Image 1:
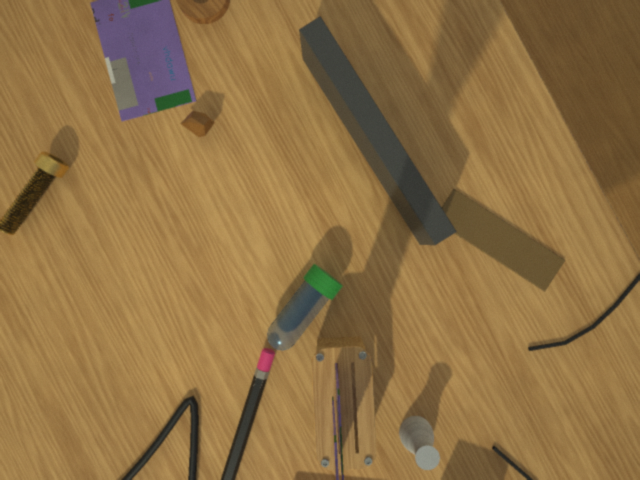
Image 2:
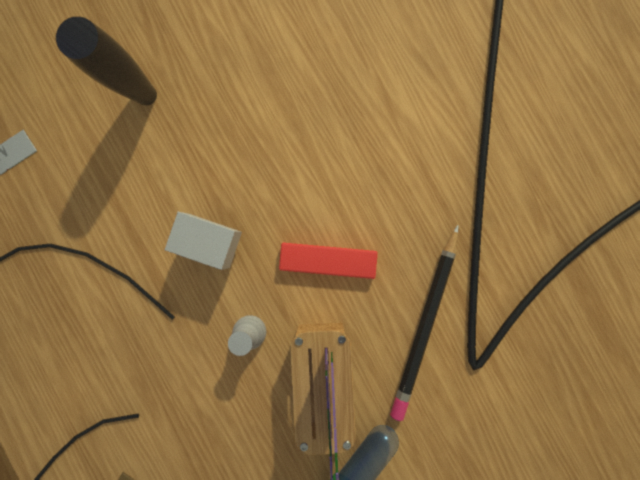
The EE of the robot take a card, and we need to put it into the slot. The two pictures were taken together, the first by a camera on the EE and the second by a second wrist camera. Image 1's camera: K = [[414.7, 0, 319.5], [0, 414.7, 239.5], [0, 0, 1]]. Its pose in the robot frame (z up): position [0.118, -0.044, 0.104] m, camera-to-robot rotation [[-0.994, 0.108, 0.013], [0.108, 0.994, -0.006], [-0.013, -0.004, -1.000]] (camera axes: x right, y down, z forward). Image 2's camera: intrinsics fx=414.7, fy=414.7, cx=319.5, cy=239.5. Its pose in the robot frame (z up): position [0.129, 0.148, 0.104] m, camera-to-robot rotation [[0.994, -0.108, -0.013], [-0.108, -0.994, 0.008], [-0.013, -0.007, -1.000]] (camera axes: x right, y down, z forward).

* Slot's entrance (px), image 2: (311, 393)
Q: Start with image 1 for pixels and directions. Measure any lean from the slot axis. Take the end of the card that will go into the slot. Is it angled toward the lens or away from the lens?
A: Away from the lens
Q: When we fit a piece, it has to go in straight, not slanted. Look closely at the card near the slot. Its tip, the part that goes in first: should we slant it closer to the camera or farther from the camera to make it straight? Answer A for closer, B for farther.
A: A
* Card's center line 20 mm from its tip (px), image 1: (336, 463)
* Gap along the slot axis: 33.1 mm
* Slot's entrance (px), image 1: (354, 407)
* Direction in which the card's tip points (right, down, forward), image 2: [0.01, -0.18, 0.98]
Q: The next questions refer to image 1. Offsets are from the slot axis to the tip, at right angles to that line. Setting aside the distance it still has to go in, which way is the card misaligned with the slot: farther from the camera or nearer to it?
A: Farther
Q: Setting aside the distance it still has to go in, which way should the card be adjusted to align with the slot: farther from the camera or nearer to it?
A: Nearer
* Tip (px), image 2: (333, 399)
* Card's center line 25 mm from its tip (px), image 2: (335, 429)
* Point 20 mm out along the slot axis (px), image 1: (357, 422)
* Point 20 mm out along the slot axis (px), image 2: (310, 406)
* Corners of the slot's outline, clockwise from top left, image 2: (307, 348), (311, 348), (316, 439), (312, 439)
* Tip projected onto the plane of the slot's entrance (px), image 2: (332, 378)
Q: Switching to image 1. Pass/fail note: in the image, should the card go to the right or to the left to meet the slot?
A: To the right
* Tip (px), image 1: (335, 450)
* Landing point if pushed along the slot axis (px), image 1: (334, 422)
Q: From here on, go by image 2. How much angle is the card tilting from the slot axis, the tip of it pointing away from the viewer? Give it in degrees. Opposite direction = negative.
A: -11
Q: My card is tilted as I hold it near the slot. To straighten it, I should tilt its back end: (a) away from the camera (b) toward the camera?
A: b
